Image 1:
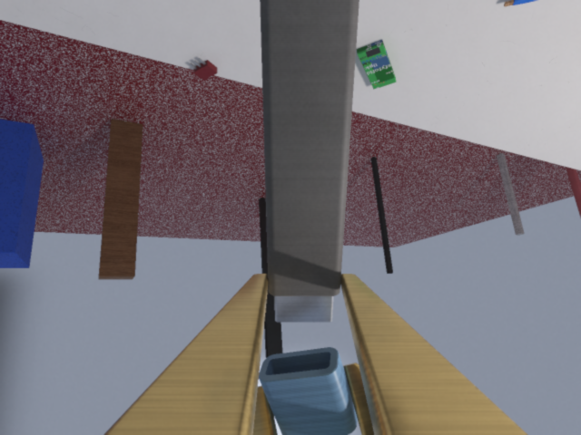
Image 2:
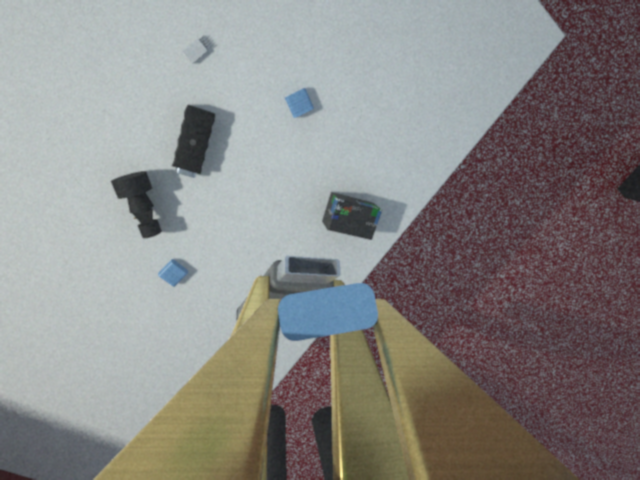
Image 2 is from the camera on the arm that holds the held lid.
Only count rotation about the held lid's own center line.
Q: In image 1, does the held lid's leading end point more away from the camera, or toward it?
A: toward

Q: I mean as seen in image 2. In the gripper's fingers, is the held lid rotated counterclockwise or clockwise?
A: counterclockwise

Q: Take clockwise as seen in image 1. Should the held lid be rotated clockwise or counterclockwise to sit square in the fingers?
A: counterclockwise

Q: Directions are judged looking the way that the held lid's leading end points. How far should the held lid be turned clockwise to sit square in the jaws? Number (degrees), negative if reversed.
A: 10

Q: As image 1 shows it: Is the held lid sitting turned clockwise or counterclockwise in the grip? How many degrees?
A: clockwise, 10 degrees
